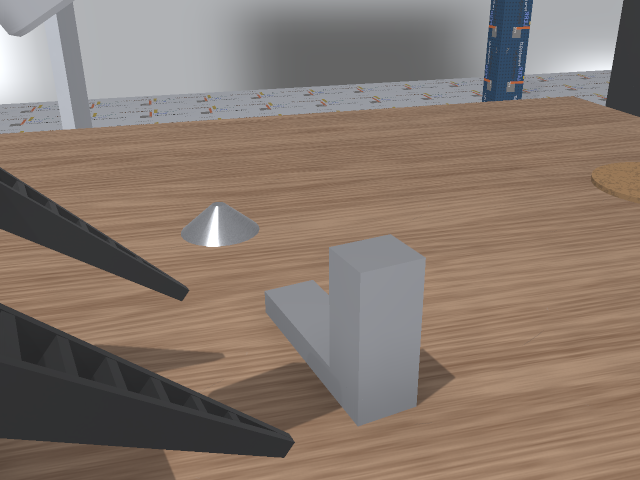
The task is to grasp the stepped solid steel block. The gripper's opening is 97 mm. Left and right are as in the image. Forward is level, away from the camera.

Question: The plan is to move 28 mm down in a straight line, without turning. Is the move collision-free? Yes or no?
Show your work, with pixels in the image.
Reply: Path of the gripper's tip: (225, 355) to (231, 421)
Height above the table: 39 mm to 10 mm
Nothing is in the way.
Answer: Yes
